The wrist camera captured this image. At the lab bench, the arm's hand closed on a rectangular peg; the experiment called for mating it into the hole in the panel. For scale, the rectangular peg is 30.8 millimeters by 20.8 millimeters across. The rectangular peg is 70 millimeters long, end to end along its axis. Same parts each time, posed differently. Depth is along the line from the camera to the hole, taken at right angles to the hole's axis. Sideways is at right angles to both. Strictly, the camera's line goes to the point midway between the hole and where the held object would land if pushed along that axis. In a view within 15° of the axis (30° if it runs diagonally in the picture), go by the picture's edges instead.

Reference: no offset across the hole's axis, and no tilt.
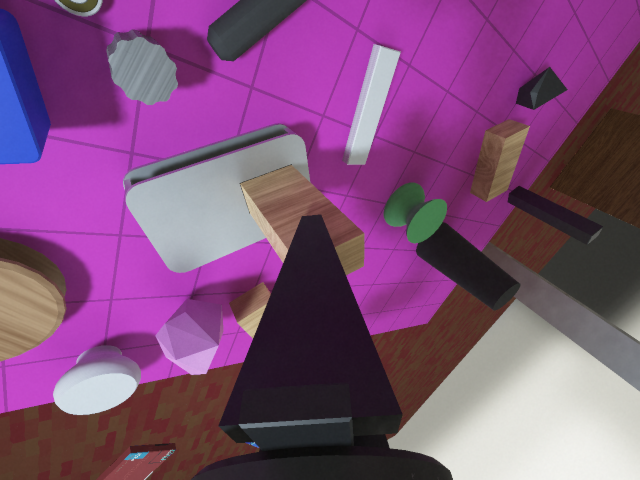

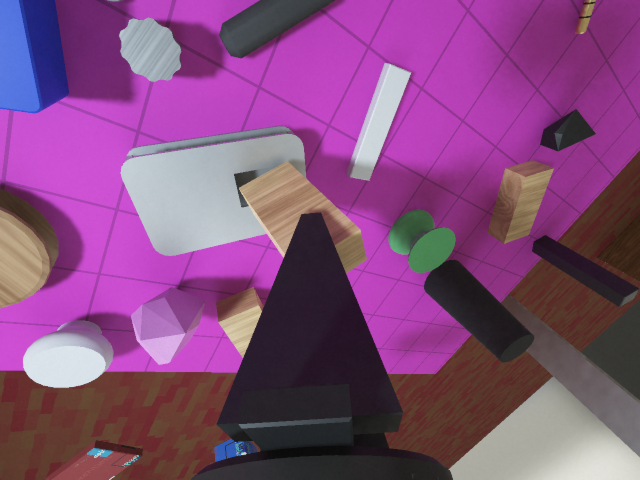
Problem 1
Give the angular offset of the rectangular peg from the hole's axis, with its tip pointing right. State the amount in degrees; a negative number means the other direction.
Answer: -7

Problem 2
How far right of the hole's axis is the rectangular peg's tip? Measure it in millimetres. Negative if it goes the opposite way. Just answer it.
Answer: 2.1

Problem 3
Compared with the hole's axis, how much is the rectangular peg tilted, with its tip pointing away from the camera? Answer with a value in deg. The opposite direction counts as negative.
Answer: -8

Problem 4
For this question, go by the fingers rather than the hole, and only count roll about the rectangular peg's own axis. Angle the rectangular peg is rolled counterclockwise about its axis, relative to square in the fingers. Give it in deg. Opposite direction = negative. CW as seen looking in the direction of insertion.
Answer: 10

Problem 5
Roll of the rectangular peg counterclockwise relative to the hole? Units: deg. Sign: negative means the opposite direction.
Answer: 16

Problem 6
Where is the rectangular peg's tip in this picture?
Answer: (270,188)

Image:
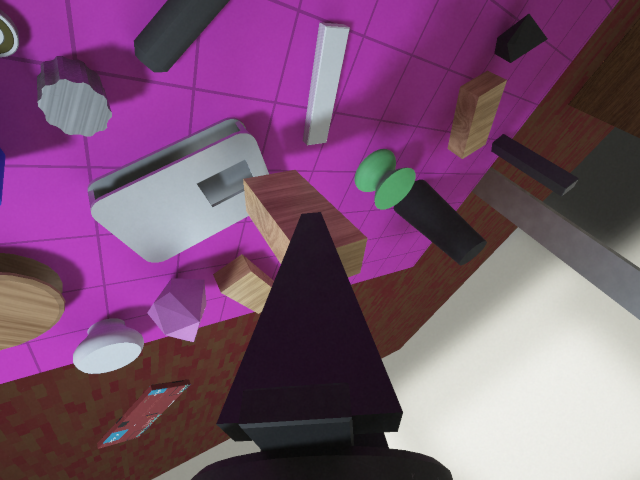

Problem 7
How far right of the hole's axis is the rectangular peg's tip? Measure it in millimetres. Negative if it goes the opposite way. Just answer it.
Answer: 18.7

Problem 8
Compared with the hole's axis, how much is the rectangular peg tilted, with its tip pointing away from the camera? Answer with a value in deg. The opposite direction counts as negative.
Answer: 9

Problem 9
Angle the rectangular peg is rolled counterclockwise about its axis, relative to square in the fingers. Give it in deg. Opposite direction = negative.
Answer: -11

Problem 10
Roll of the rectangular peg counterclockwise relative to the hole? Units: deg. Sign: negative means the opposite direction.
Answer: -20

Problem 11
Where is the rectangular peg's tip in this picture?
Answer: (270,190)
